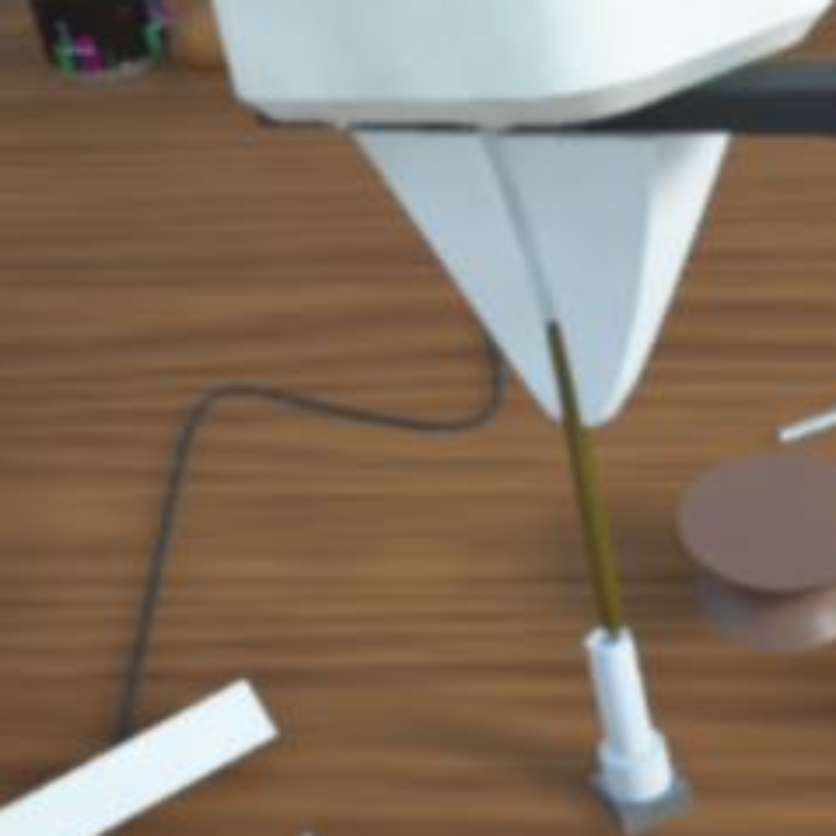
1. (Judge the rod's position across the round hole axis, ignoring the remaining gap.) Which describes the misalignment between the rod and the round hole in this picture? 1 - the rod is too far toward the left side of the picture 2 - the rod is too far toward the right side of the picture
2

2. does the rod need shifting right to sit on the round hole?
no

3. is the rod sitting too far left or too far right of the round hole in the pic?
too far right

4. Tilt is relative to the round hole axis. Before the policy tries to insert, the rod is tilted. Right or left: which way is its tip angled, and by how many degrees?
Left, 2 degrees
